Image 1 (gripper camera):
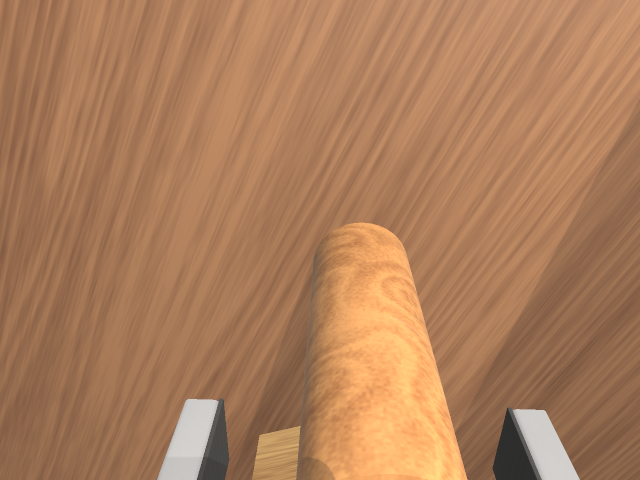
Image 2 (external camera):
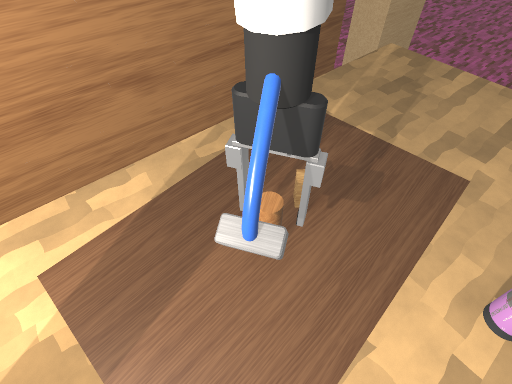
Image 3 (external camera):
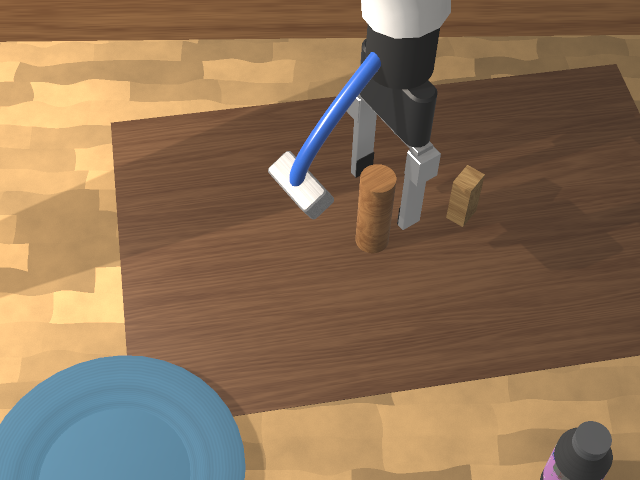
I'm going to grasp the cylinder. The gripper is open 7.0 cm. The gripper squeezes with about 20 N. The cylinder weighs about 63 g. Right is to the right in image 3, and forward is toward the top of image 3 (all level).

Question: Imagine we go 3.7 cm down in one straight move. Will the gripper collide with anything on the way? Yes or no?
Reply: No
